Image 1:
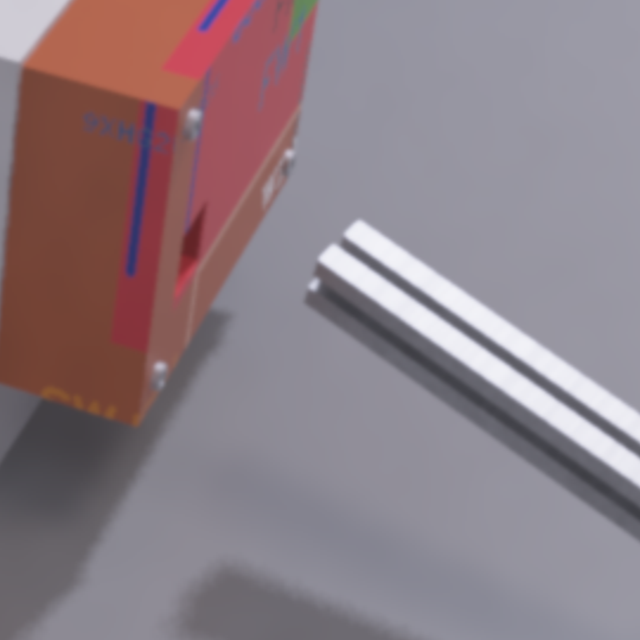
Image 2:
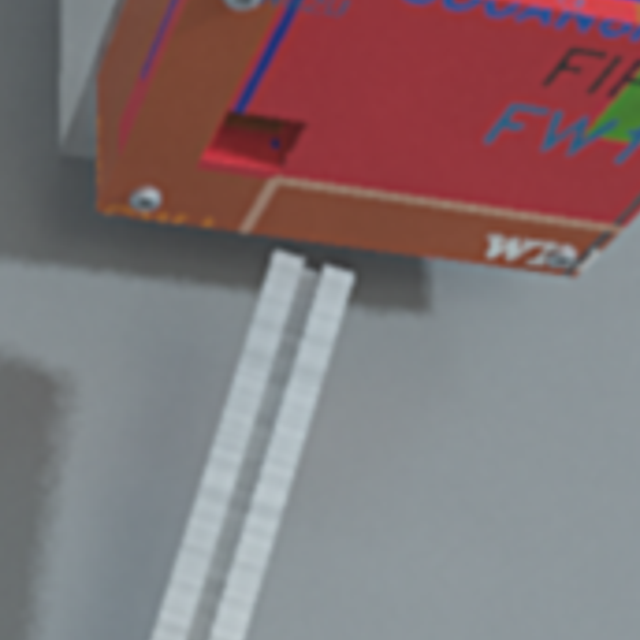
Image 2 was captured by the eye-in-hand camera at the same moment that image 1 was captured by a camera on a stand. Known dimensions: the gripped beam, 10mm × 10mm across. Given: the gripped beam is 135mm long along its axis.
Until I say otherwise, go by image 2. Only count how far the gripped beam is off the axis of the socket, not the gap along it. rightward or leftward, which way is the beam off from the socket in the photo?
rightward

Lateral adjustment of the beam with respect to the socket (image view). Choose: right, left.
Left

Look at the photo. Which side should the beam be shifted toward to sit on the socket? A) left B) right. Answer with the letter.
A

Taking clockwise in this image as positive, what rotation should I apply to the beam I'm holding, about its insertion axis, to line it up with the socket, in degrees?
+12°

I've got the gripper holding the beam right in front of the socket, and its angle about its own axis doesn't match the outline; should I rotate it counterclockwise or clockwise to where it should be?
Rotate it 12° clockwise.

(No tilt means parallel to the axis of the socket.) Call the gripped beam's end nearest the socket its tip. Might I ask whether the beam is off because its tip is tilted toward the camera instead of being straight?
Yes

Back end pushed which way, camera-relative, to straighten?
Toward the camera.

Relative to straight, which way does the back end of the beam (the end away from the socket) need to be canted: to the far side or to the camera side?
Camera side

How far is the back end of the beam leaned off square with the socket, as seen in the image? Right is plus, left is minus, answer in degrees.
-18°

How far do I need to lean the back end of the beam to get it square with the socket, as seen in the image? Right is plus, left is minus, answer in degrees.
18°

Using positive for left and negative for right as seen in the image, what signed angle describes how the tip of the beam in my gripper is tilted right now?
-18°

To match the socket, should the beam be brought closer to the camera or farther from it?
Closer
